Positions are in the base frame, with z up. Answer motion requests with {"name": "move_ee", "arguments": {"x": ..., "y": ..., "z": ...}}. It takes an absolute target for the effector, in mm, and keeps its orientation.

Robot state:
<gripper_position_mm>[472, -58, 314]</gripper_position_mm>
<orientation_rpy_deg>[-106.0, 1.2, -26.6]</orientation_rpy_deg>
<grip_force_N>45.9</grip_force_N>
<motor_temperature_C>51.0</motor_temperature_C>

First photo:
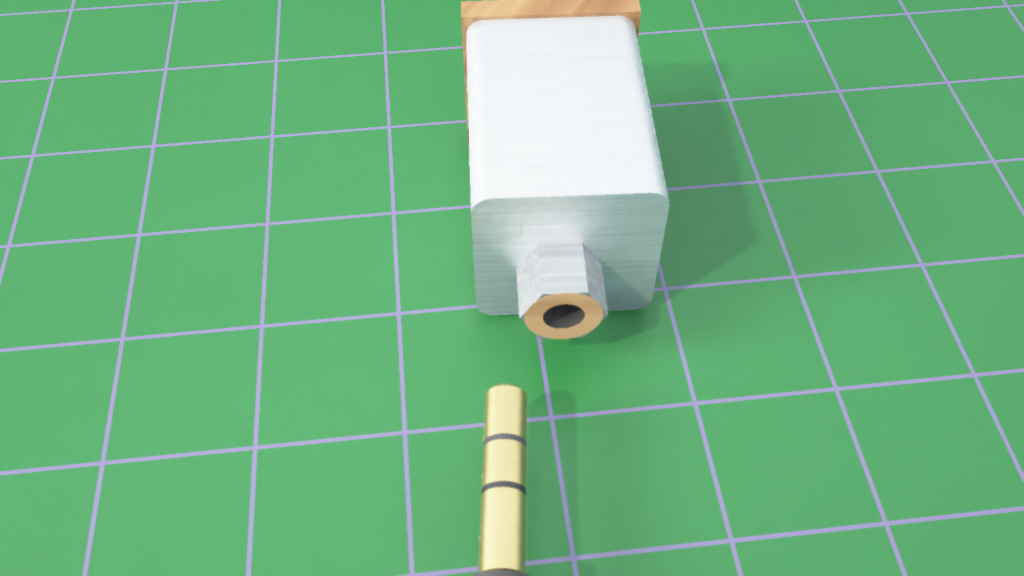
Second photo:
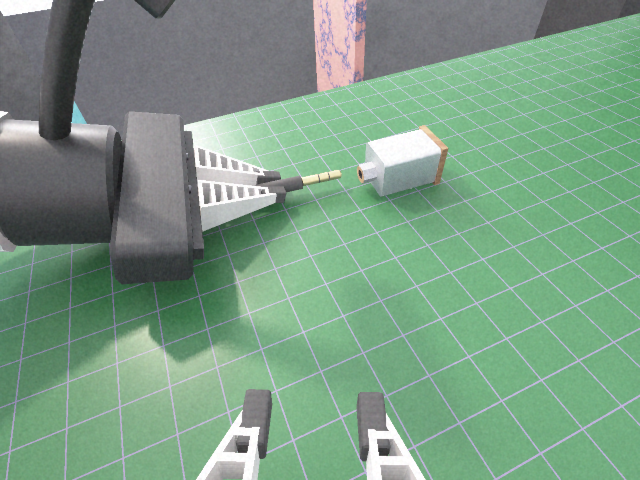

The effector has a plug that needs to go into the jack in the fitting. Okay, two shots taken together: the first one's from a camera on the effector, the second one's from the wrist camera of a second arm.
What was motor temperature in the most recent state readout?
51.0 C
